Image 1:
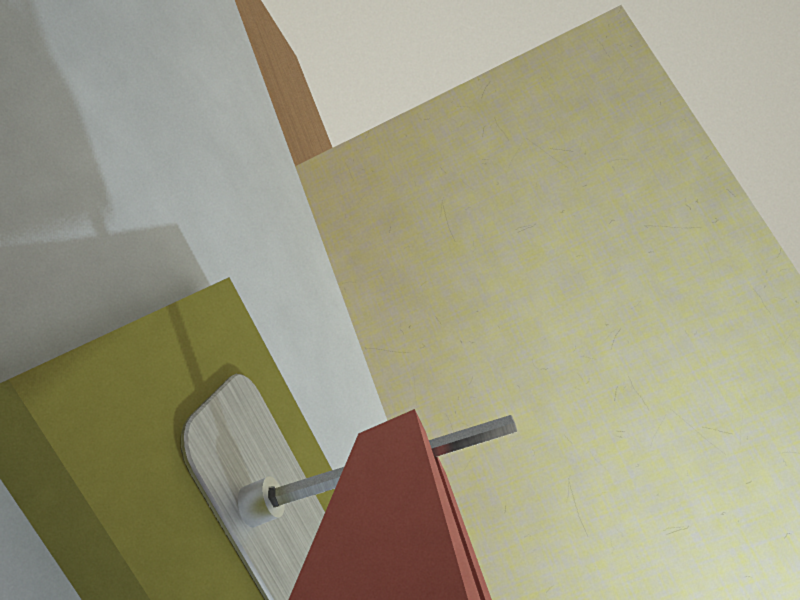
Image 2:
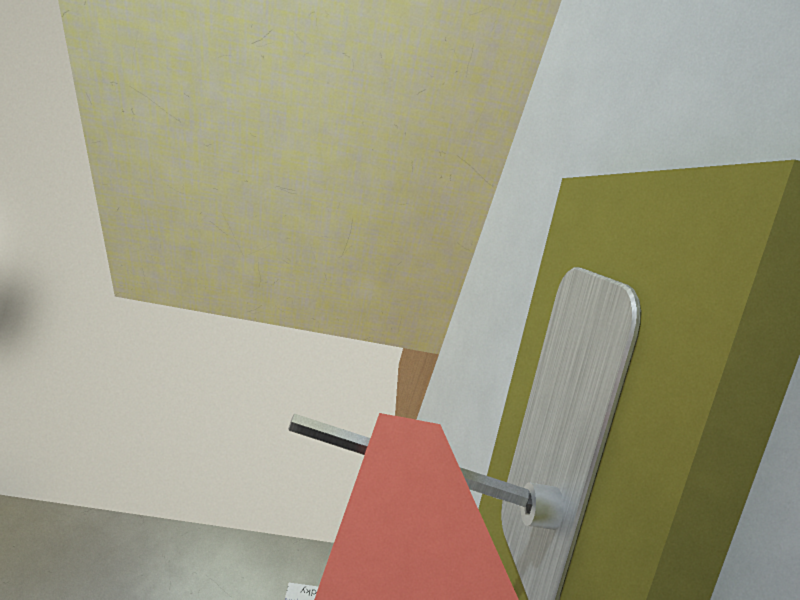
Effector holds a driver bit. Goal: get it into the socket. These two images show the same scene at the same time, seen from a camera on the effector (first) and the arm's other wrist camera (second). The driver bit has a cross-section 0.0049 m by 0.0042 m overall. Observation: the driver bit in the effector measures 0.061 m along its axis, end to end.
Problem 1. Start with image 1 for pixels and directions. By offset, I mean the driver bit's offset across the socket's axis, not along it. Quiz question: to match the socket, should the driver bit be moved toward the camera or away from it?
Toward it

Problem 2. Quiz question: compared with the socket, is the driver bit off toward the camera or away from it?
Away from it

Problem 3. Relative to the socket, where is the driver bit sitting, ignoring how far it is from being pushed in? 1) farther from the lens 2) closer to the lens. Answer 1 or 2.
1

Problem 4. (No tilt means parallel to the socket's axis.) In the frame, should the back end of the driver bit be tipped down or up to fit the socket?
up

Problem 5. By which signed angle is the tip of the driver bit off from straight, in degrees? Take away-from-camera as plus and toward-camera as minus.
-7°

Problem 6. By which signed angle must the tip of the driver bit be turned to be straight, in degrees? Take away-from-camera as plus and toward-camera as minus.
+7°

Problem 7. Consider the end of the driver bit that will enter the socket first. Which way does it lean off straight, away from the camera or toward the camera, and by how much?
Toward the camera, 7°
